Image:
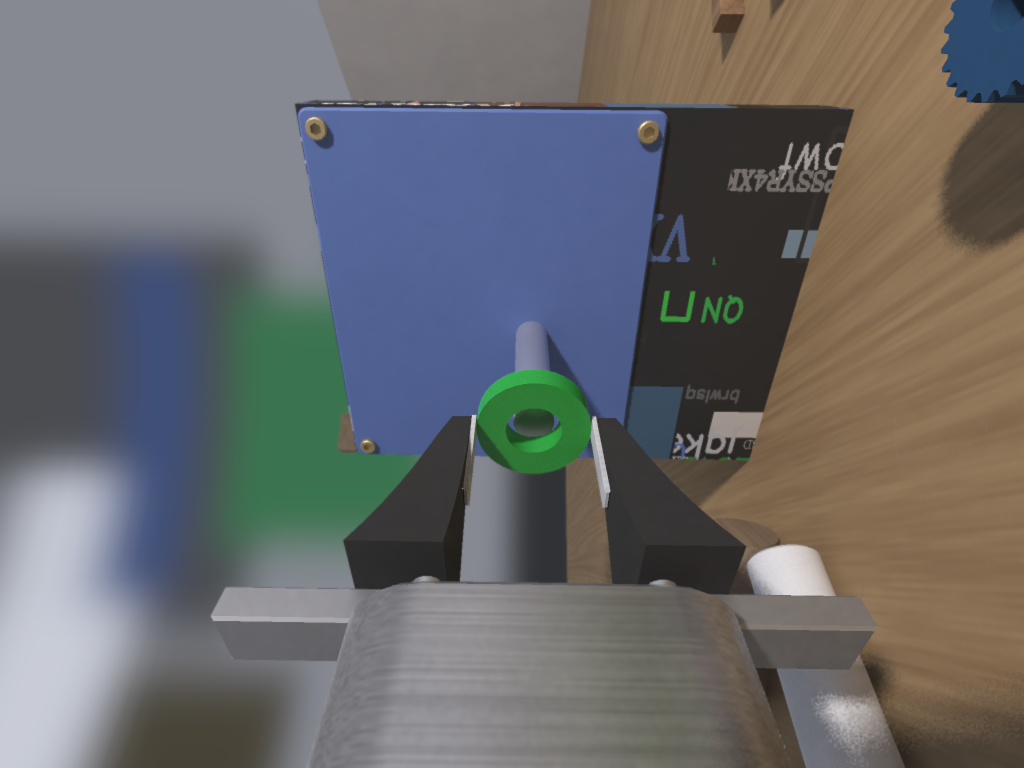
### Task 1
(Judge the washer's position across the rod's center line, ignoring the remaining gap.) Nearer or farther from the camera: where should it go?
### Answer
farther
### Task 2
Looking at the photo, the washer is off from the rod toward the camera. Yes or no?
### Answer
Yes
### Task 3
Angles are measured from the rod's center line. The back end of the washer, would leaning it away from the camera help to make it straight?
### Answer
No
